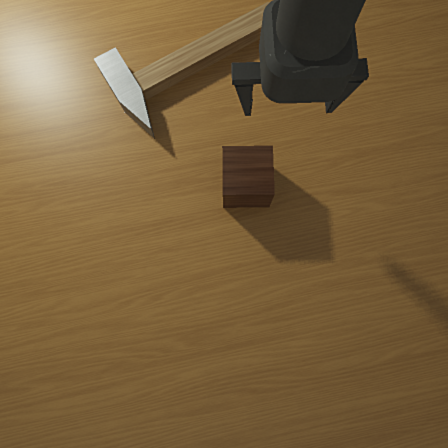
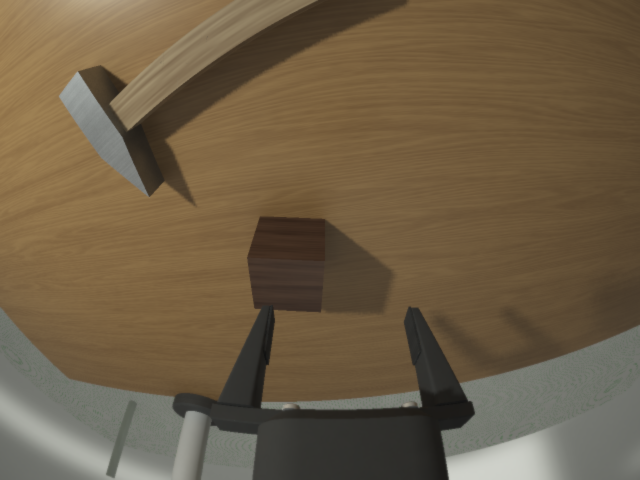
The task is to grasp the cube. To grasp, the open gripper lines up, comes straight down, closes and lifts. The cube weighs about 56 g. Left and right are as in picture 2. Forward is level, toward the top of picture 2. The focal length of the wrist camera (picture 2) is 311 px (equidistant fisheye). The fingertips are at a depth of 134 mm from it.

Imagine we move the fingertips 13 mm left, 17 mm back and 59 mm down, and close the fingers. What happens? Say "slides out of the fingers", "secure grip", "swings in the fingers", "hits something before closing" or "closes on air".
hits something before closing

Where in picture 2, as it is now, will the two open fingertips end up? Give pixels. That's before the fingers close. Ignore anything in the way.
[267, 256] and [362, 258]

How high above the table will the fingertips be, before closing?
35 mm

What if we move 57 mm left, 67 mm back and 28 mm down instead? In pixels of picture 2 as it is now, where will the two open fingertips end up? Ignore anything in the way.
[208, 340] and [292, 346]

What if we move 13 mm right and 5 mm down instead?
[304, 304] and [429, 304]

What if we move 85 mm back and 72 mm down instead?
[295, 313] and [369, 314]

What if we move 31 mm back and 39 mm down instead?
[287, 296] and [384, 298]

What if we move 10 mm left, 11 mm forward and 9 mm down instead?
[251, 281] and [384, 284]

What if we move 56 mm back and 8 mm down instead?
[285, 362] and [384, 362]

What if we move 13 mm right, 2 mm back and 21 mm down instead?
[306, 284] and [422, 284]

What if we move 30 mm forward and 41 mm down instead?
[279, 207] and [399, 210]
